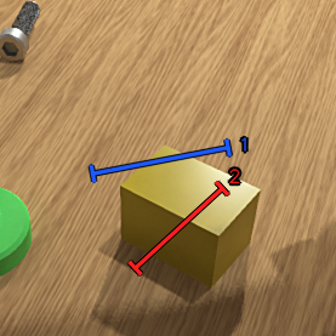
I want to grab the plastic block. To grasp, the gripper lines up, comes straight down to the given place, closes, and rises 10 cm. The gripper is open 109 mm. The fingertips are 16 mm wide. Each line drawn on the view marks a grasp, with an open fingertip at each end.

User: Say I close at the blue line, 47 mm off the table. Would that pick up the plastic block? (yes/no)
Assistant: no
